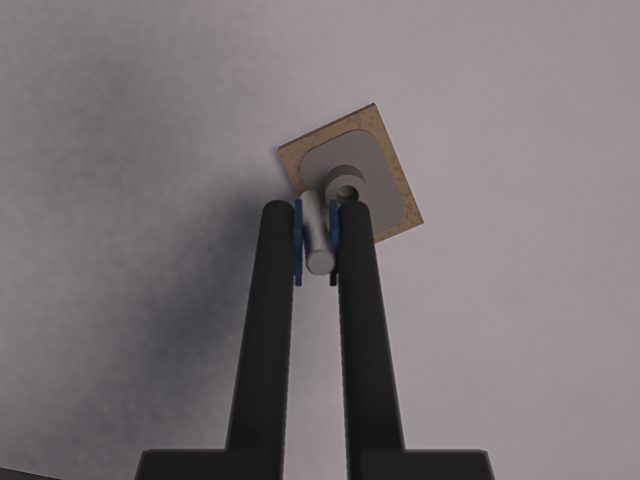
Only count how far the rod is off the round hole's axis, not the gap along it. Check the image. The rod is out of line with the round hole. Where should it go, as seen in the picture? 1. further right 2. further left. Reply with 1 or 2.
1

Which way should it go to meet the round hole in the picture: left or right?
Right

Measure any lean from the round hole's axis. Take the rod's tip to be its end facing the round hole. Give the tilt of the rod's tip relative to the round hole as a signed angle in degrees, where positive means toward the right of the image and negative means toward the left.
-3.5°

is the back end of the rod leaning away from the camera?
yes
